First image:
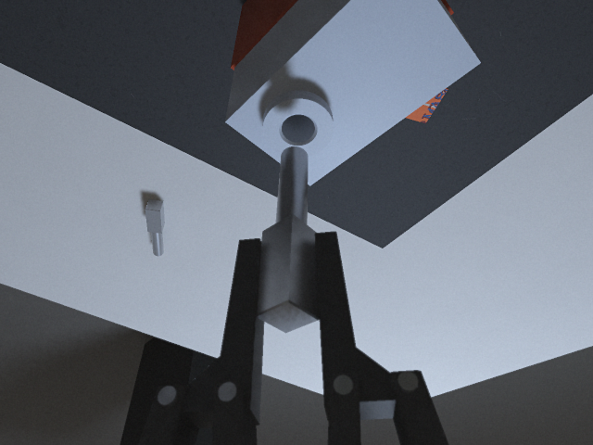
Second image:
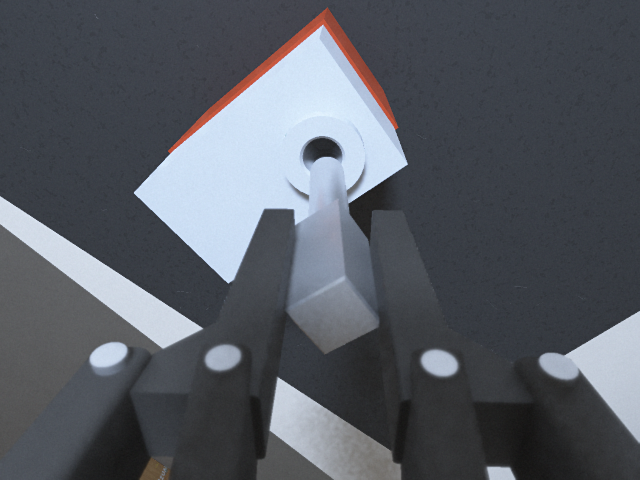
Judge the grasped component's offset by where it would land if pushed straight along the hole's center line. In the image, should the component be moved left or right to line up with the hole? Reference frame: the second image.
Left
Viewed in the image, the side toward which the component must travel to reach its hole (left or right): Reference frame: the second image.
Left
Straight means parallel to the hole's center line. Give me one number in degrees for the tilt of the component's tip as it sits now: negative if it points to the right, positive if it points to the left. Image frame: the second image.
+2°
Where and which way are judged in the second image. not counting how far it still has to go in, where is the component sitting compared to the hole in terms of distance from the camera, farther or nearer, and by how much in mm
nearer, 1.2 mm
